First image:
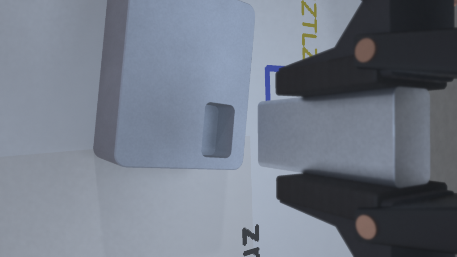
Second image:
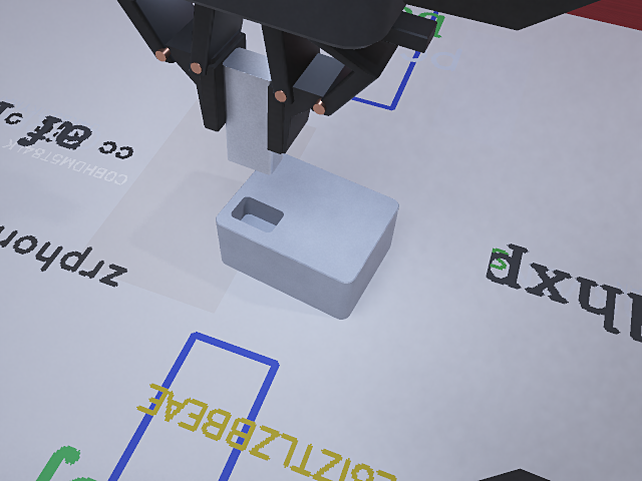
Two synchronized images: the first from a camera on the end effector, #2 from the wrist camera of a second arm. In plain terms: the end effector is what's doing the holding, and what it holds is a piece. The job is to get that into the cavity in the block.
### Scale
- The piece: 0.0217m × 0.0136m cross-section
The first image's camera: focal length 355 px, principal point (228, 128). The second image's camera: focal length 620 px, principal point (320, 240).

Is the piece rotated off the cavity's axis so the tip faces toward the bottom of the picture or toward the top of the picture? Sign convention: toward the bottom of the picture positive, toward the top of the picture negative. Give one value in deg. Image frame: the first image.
+1.3
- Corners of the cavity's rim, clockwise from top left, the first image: (205, 101), (235, 105), (230, 158), (200, 156)
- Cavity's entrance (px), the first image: (218, 130)
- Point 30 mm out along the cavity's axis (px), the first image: (262, 133)
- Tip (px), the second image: (255, 158)
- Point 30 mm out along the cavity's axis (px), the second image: (254, 171)

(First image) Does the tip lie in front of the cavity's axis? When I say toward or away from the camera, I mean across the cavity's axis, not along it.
Yes
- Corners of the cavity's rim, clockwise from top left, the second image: (245, 195), (286, 213), (269, 234), (228, 215)

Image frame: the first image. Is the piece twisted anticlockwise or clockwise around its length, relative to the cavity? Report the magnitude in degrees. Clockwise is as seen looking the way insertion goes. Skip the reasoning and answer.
5.4° anticlockwise

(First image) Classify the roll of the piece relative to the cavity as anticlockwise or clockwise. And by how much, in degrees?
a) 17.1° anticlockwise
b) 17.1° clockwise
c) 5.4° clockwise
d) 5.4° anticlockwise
d
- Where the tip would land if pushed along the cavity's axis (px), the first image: (216, 130)
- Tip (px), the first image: (274, 133)
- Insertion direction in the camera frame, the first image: [-0.55, -0.03, 0.83]
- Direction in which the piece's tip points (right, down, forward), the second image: [-0.08, 0.63, 0.78]
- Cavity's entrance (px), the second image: (257, 214)
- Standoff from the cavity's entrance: 37.4 mm
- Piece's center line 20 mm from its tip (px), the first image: (317, 134)
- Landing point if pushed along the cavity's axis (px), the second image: (258, 212)
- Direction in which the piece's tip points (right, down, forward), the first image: [-0.52, 0.00, 0.86]

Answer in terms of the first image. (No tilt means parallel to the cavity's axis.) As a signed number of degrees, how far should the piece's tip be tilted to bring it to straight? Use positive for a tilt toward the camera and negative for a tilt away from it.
+2.5°
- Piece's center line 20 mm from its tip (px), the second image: (255, 122)

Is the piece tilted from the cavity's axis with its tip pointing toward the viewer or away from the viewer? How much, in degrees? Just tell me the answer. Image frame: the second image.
1.4° toward

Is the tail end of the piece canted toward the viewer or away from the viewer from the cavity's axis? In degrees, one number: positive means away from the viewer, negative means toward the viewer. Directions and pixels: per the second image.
+1.4
